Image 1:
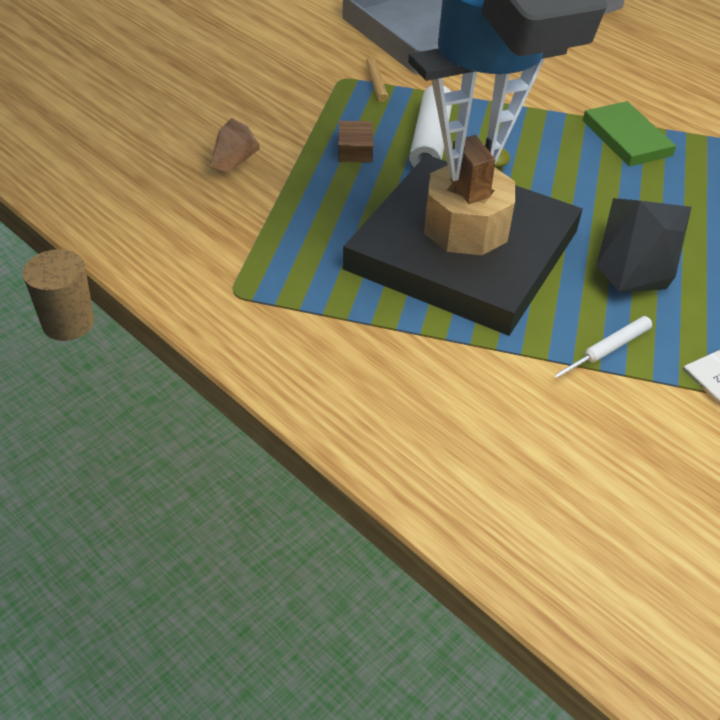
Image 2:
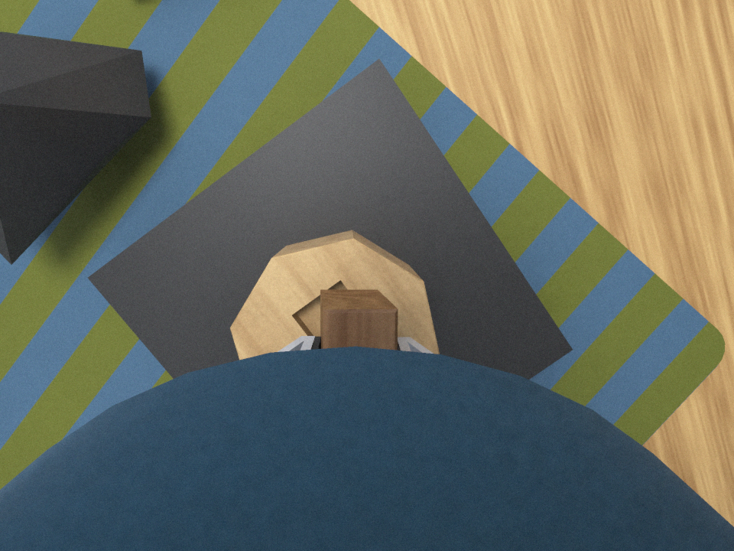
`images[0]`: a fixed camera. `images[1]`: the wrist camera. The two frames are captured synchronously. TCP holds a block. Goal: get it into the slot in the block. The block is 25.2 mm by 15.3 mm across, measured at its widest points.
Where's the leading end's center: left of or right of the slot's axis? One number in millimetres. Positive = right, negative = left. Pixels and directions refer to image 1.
-1

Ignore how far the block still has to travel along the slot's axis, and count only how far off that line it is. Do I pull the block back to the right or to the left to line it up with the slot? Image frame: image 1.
right

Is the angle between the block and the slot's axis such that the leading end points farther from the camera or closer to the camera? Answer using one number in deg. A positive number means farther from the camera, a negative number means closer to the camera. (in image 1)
5.5

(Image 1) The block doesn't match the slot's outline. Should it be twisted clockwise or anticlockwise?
anticlockwise

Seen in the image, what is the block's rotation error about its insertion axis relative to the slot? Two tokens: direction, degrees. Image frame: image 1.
clockwise 36.7

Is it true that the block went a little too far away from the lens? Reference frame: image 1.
No

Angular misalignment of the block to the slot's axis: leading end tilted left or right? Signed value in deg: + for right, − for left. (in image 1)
1.3

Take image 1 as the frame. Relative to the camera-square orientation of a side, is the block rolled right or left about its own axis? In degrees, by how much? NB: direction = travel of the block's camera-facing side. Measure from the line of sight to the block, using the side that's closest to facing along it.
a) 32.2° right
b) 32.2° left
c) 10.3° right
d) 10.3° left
a
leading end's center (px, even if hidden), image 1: [469, 189]
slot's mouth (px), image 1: [470, 190]
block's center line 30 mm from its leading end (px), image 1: [474, 151]
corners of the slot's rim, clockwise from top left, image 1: [457, 177], [495, 190], [484, 203], [446, 190]
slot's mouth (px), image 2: [344, 335]
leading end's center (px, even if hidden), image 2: [348, 335]
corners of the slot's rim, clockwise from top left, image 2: [291, 315], [340, 280], [396, 355], [348, 389]
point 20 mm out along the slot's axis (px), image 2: [344, 360]
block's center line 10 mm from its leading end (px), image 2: [351, 344]
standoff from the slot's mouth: 1 mm
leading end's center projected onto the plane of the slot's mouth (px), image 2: [348, 334]
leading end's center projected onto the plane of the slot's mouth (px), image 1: [469, 191]

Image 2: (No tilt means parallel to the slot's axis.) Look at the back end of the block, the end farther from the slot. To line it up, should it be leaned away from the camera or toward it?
Away

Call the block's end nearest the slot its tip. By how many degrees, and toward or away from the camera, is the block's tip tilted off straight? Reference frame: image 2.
3.8 degrees, away from the camera.
